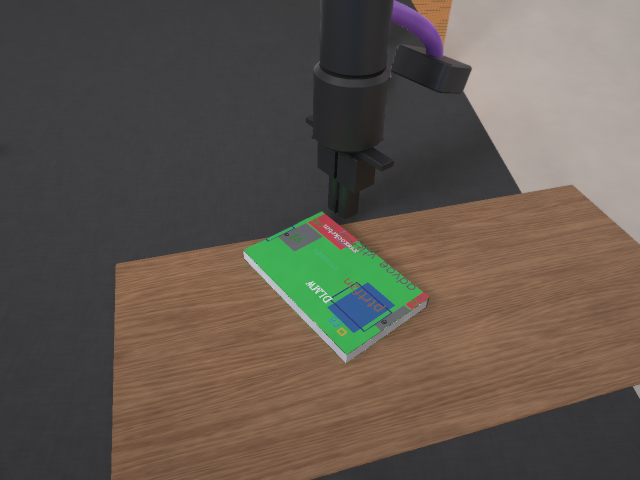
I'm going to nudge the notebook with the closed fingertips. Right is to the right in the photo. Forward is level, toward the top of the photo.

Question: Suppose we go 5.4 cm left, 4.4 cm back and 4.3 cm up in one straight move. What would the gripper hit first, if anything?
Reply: Nothing
